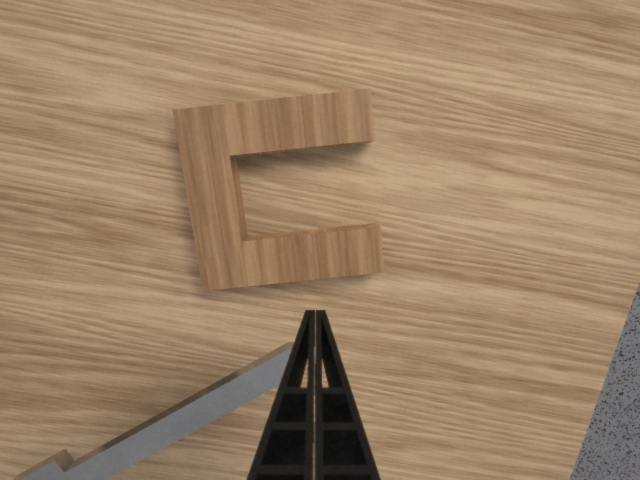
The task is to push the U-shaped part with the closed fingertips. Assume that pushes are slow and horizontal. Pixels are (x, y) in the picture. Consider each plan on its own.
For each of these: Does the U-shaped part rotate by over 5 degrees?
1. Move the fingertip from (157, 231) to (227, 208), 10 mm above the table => No
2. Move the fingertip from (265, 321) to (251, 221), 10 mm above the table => Yes
